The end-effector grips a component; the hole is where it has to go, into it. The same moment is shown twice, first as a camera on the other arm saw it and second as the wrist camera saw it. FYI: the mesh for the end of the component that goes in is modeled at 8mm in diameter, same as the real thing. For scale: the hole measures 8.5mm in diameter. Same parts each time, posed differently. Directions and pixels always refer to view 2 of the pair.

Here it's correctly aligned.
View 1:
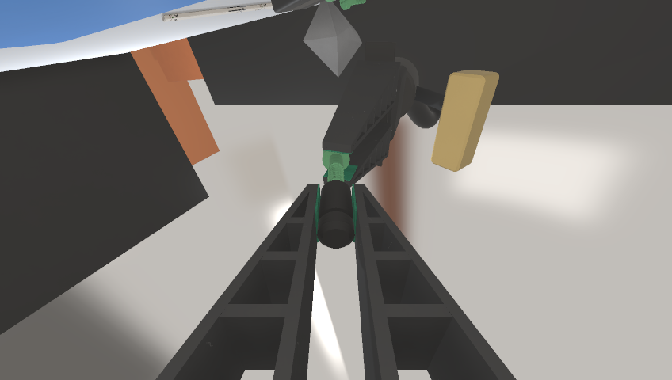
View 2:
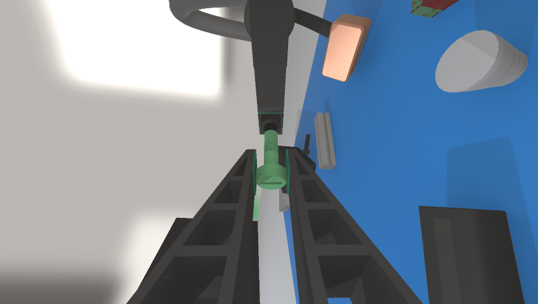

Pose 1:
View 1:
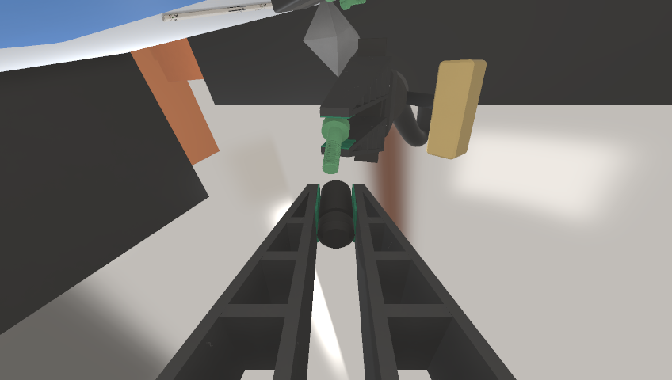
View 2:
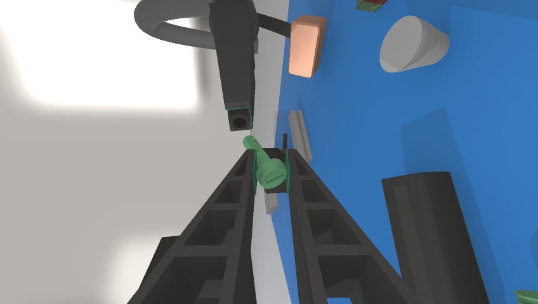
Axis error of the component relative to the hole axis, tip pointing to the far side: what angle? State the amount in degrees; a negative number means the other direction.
+7
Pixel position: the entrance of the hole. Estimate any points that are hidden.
(239, 122)
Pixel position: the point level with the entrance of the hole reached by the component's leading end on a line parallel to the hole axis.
(247, 125)
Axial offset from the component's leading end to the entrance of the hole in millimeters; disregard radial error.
13.2 mm
